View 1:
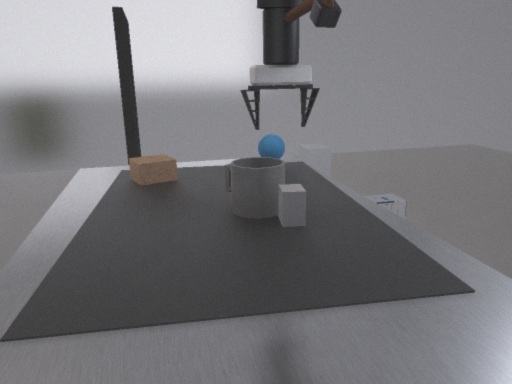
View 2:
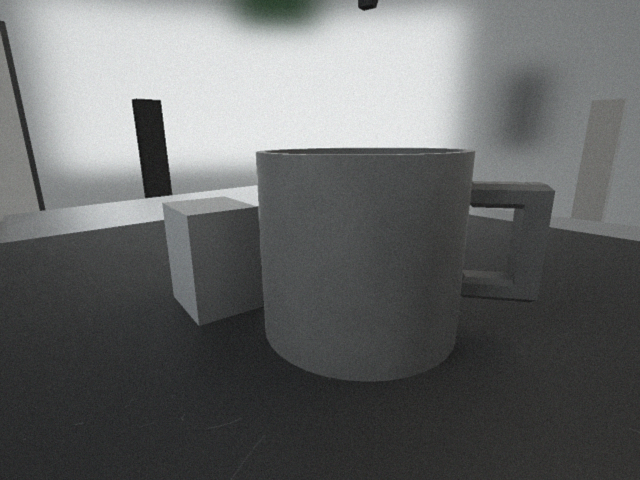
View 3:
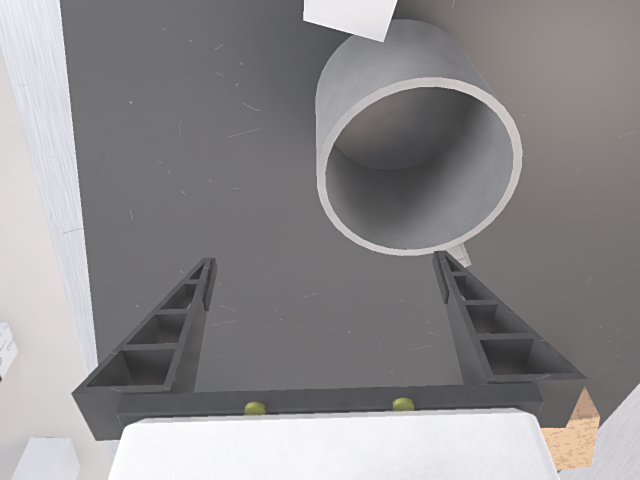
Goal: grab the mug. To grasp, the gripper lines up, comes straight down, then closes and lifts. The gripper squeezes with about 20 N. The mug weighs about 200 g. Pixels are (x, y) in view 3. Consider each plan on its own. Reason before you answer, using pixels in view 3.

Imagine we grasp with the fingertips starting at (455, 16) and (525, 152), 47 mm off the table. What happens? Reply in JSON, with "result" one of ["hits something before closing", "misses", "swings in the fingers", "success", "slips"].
Way in: clear.
The fingers overlap it by 29 mm from their tips.
They meet a corner or a slope.
That's too steep for friction to hold.
Answer: {"result": "slips"}

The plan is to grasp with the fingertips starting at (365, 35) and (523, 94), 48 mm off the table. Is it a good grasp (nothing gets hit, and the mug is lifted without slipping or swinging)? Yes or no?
Way in: a finger hits the block at (366, 37).
Answer: No
